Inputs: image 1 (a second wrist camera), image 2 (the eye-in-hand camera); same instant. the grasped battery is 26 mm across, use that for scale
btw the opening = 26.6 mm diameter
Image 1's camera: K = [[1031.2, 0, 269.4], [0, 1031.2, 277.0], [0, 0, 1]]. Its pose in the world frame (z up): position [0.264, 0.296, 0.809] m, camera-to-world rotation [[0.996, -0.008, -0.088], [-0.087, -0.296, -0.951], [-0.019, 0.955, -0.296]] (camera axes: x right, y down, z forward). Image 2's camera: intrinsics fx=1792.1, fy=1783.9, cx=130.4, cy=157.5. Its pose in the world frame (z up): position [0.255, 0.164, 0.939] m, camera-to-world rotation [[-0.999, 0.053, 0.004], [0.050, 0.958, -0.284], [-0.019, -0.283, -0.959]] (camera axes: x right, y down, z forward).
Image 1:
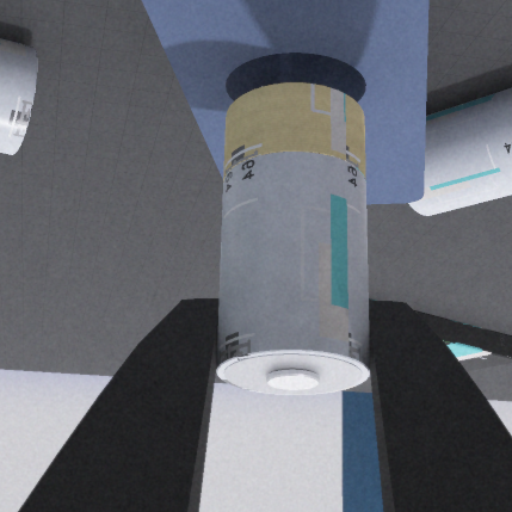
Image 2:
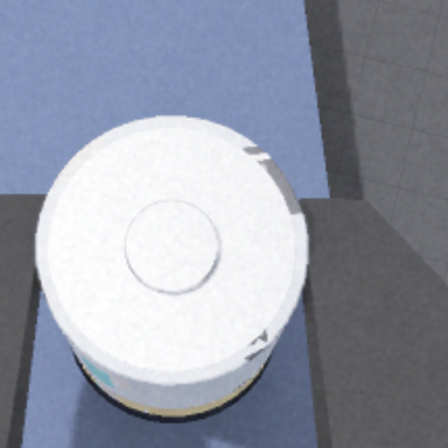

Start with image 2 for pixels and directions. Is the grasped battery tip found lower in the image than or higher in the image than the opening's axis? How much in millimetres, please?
0.2 mm lower

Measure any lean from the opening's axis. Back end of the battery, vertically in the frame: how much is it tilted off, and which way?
5°, down

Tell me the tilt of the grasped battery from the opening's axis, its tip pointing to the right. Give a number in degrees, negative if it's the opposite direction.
0
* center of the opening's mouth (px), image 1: (295, 88)
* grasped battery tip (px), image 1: (295, 118)
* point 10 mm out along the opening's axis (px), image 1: (295, 136)
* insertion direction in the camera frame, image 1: [0.02, -0.96, 0.30]
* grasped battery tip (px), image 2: (172, 309)
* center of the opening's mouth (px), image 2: (172, 318)
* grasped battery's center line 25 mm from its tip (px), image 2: (172, 282)
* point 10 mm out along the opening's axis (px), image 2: (172, 302)
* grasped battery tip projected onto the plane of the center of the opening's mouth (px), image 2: (172, 320)
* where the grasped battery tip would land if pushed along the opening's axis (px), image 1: (295, 87)

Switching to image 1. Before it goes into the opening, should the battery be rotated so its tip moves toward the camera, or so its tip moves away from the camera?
It should be rotated so its tip moves toward the camera.

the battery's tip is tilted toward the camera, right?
no
